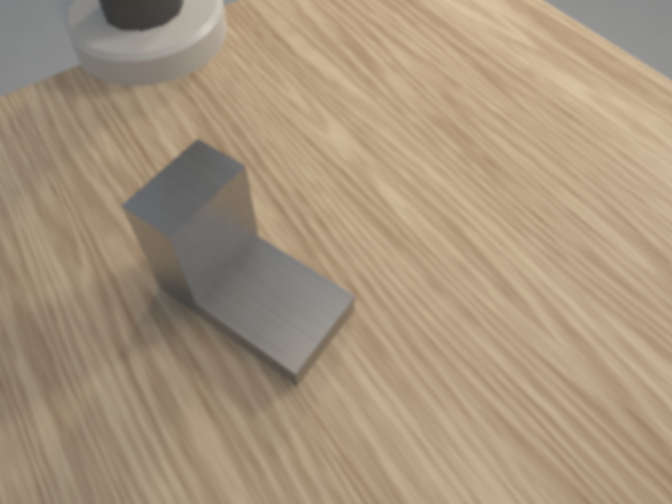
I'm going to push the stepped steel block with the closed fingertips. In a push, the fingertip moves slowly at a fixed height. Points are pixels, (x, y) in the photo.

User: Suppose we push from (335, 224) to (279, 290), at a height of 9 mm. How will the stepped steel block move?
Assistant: It slides, and turns clockwise by about 25° (seen from above).
